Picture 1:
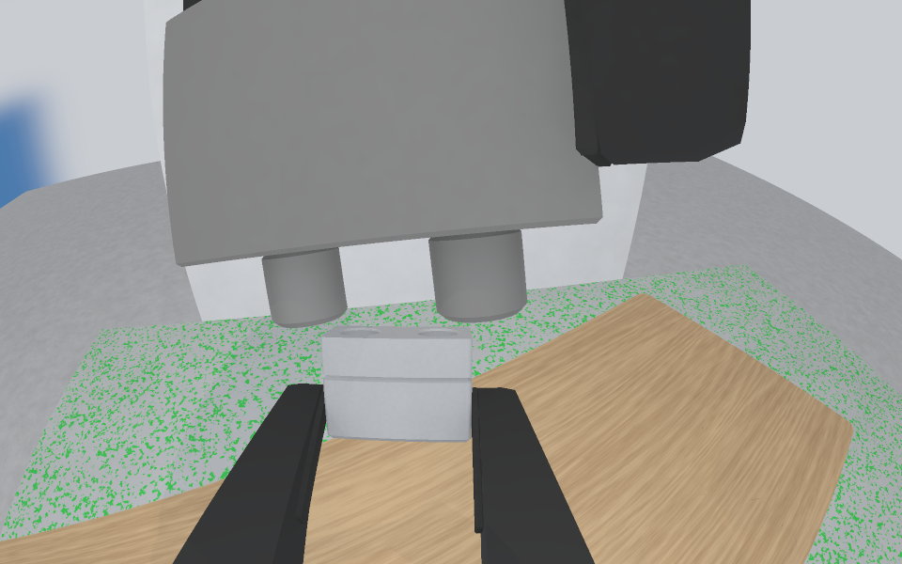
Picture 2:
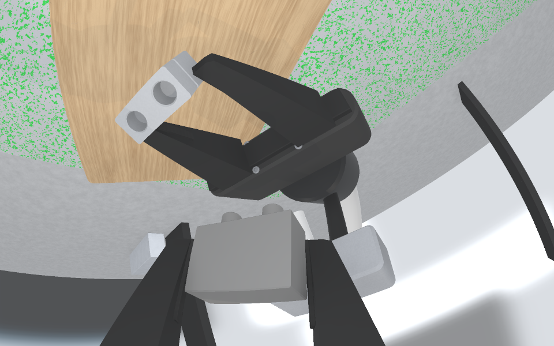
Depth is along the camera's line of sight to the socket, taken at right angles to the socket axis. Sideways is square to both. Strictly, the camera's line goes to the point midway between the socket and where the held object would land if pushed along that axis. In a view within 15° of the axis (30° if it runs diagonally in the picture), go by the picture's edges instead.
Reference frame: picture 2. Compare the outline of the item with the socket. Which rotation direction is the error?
Clockwise
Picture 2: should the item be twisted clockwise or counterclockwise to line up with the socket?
counterclockwise
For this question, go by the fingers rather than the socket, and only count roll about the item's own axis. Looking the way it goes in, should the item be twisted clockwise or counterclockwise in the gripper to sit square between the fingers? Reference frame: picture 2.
It should be twisted clockwise in the gripper.
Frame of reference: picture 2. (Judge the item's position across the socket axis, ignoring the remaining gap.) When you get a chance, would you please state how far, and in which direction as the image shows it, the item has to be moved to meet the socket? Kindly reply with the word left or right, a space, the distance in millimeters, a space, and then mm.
left 51 mm
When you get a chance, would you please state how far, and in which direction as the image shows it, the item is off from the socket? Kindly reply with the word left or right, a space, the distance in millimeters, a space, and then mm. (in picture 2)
right 51 mm
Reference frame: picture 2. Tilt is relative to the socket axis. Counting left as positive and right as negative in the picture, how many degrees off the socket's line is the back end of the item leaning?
-2°
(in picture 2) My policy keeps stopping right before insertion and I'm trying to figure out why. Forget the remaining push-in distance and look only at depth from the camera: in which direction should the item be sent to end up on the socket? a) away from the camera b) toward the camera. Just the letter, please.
b
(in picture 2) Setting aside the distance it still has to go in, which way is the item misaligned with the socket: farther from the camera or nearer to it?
Farther
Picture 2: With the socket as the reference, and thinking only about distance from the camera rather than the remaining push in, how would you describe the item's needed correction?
Closer to the camera
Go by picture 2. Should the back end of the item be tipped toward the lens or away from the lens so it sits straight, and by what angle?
Toward the lens, 8°
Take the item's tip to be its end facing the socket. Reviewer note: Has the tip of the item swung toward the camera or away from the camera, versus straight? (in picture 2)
The tip has swung 8° toward the camera.
